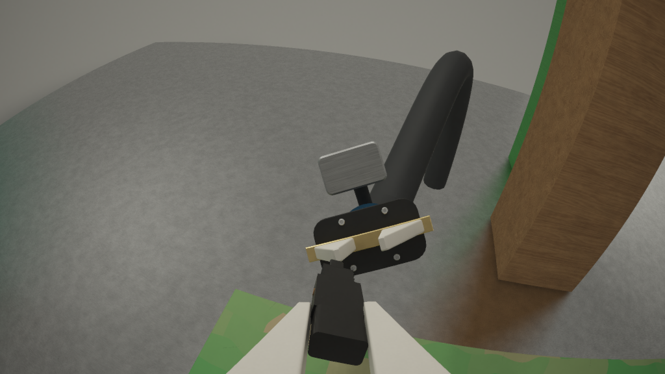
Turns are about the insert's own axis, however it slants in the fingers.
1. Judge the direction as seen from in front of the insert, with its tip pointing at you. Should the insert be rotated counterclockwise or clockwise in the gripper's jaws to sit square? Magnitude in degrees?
clockwise, 15°

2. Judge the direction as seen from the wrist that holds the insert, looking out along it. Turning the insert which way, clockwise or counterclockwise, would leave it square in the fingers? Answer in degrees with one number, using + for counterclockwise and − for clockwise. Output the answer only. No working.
+15

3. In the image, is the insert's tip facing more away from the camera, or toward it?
away

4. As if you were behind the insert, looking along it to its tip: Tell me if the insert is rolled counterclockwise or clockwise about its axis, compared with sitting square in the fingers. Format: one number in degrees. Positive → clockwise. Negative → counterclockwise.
+15
